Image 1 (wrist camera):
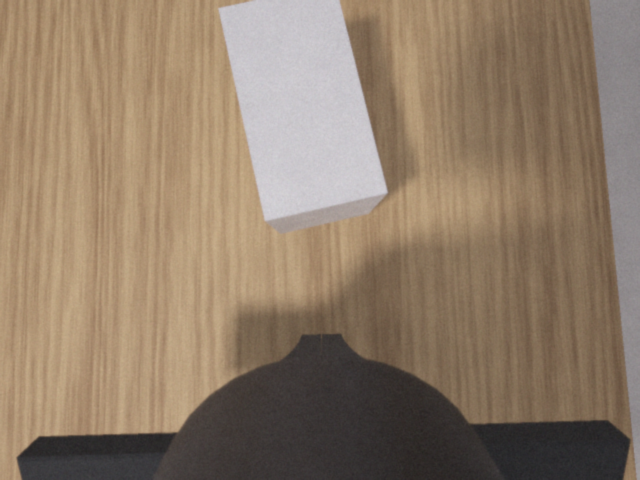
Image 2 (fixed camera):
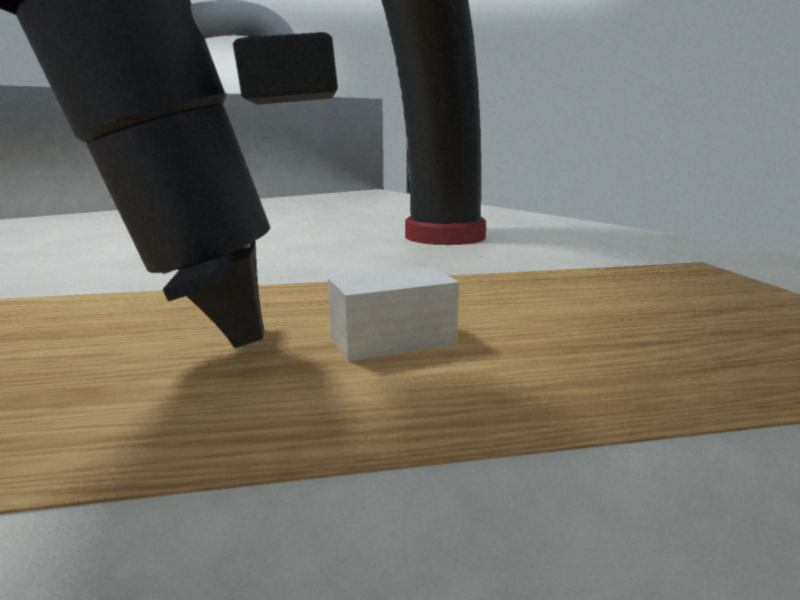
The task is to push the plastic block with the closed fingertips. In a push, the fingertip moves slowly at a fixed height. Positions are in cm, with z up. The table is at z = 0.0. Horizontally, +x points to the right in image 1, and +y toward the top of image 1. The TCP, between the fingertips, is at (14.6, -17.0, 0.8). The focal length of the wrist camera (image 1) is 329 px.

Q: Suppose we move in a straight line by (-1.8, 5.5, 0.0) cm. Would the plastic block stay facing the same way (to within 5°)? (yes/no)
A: no

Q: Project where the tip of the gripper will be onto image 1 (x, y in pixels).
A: (271, 195)

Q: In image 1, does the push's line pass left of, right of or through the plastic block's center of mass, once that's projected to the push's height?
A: Left of it

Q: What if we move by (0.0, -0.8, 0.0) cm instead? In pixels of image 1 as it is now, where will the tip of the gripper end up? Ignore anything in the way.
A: (321, 376)
